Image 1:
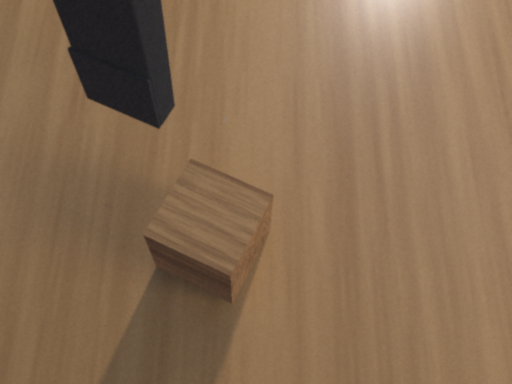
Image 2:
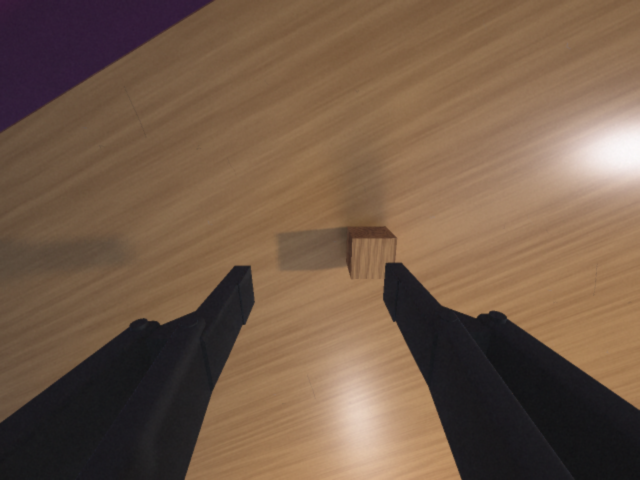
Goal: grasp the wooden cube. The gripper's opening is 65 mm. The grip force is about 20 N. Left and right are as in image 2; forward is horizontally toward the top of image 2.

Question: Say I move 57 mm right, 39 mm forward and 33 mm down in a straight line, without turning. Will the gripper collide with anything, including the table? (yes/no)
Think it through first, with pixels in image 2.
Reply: Path of the gripper's tip: [318, 282] to [416, 193]
Height above the table: 97 mm to 64 mm
Nothing is in the way.
Answer: no
